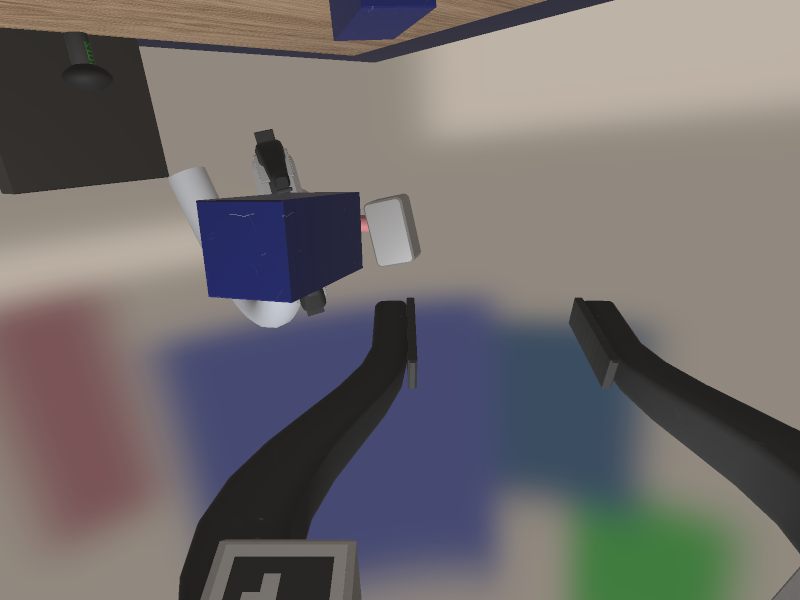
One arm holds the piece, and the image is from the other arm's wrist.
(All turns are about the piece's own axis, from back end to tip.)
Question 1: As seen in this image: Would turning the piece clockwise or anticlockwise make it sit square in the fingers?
Anticlockwise
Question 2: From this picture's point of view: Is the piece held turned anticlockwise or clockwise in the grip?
Clockwise
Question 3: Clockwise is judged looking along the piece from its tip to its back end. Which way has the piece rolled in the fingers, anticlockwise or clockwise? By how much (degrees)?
Clockwise, 11°
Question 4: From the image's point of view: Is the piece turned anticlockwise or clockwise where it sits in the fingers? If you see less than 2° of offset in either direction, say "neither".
Clockwise
